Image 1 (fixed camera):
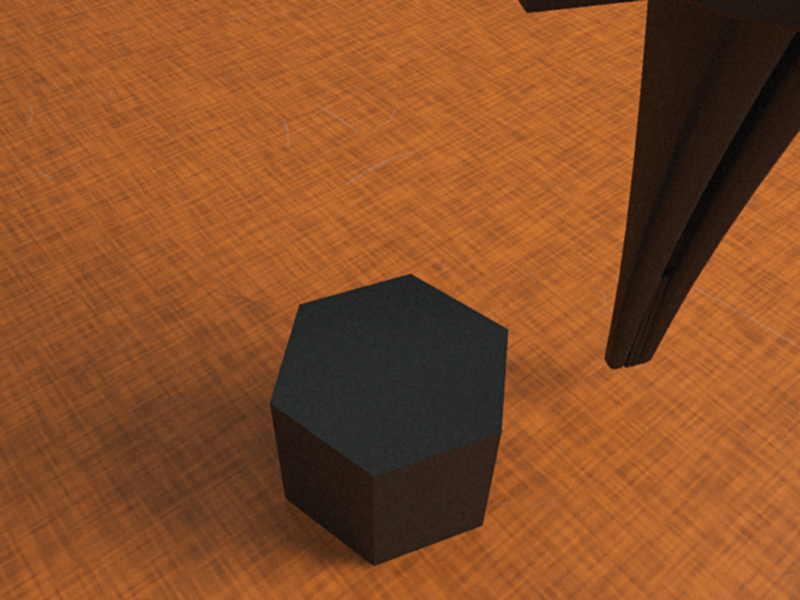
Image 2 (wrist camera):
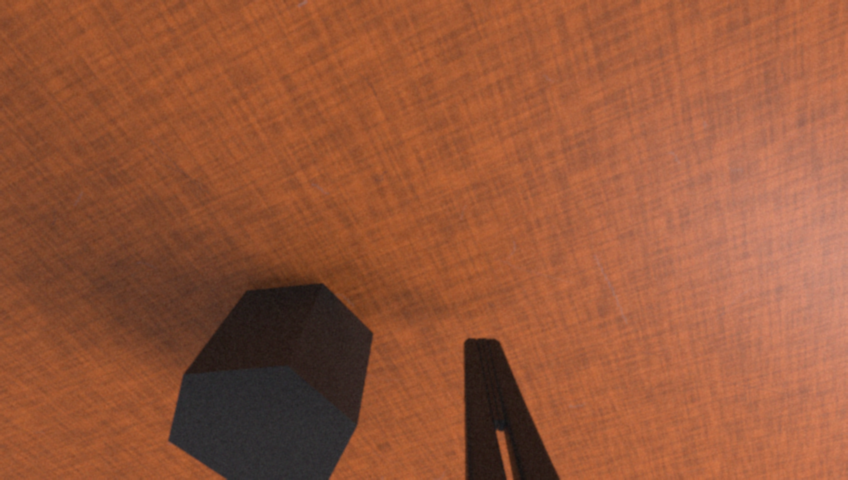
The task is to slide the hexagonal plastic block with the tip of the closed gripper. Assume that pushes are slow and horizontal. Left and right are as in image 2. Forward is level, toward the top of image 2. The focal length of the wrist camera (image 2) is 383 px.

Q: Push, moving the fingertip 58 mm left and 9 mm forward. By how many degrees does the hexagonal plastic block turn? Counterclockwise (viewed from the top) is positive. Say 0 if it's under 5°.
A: 21

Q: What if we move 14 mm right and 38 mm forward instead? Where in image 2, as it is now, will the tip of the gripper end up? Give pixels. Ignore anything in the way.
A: (530, 252)

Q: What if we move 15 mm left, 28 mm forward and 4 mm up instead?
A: (442, 284)
